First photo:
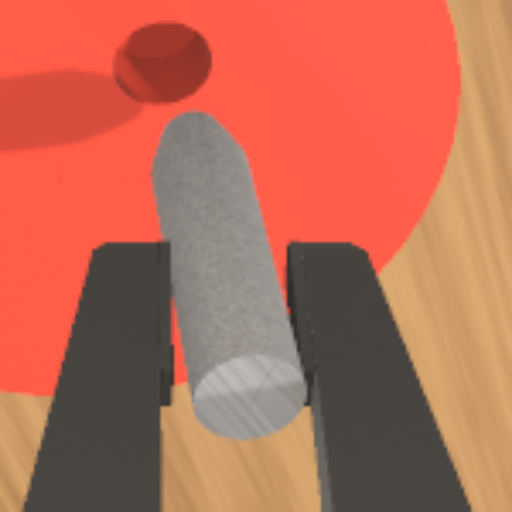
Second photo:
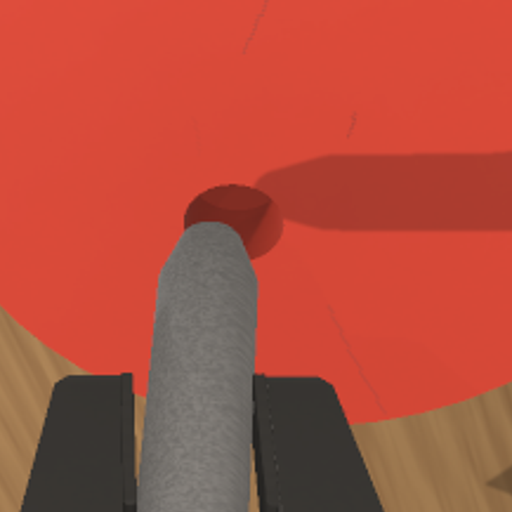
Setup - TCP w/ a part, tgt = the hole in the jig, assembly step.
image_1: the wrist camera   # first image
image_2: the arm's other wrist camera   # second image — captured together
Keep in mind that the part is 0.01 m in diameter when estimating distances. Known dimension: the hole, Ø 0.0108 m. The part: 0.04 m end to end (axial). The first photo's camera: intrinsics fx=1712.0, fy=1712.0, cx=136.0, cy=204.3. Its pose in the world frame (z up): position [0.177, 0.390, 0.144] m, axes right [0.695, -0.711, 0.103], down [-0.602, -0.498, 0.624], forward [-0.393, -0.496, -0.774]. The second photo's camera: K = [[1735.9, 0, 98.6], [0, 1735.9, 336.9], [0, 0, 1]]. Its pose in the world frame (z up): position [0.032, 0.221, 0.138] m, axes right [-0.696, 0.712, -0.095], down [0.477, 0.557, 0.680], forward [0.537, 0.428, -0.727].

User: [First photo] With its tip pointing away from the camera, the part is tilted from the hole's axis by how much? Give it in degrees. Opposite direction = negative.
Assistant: 1.5

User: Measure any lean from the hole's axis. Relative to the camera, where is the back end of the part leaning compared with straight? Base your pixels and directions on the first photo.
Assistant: Toward the camera

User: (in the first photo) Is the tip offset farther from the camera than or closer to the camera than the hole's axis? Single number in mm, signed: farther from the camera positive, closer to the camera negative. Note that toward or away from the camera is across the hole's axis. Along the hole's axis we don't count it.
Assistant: 4.1

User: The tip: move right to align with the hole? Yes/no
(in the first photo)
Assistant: No

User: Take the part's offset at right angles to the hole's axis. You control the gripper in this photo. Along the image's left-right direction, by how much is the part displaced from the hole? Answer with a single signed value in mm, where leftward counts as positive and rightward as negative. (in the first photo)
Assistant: -1.5 mm

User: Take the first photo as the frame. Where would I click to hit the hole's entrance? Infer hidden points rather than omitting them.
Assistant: (162, 64)

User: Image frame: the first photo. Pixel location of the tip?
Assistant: (192, 136)

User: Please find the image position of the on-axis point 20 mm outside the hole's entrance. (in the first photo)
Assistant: (185, 178)

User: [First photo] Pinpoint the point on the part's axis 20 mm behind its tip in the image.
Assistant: (218, 255)

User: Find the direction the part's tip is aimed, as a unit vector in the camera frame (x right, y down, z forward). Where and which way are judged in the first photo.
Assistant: [-0.10, -0.60, 0.79]

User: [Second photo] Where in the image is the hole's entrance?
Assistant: (233, 224)

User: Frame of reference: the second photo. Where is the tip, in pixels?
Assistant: (210, 245)

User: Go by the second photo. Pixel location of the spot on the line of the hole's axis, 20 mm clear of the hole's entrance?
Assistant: (225, 351)

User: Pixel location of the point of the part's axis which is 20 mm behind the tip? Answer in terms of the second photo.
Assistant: (200, 385)

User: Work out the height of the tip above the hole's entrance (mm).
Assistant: 8.3

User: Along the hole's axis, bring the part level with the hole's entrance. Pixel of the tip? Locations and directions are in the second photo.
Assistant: (214, 195)

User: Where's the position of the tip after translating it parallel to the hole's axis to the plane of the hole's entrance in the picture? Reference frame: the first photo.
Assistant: (182, 91)
